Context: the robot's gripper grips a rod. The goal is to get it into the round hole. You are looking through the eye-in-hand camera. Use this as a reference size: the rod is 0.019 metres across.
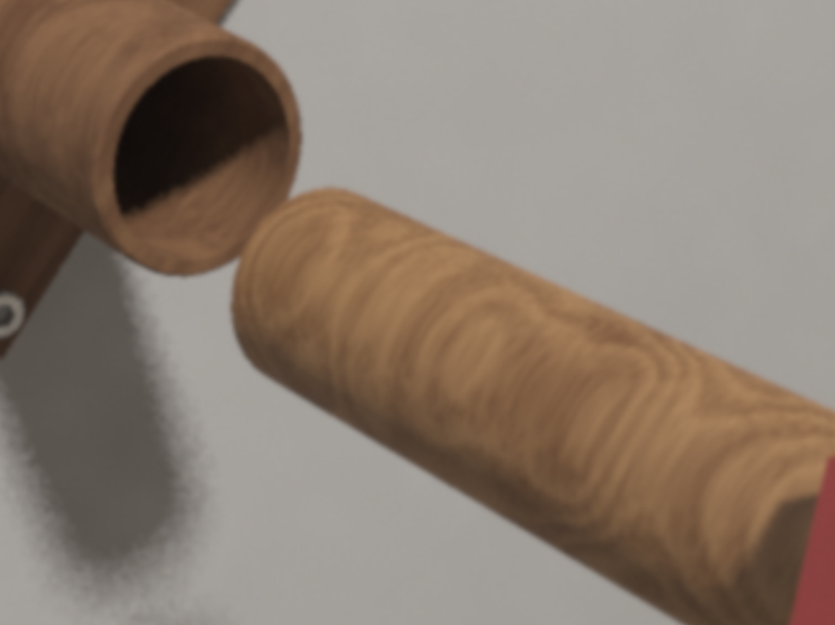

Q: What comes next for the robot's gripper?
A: Swing the rod's tail end 3° toward the bottom of the picture and 4° further from the camera, pivoting on its tip. Shift the rod 5.0 mm toward the top of the picture and 2.3 mm nearer to the camera. Then push it straight in.
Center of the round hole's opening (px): [205, 161]
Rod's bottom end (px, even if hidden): [304, 282]
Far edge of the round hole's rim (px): [273, 203]
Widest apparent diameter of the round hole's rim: 211 px
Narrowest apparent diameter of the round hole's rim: 169 px
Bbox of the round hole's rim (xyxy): [112, 55, 289, 260]
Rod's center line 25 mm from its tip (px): [482, 375]
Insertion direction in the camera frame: [-0.72, -0.49, 0.49]
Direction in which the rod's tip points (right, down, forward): [-0.71, -0.43, 0.56]
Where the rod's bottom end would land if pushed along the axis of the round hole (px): [196, 215]
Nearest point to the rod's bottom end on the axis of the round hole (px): [315, 225]
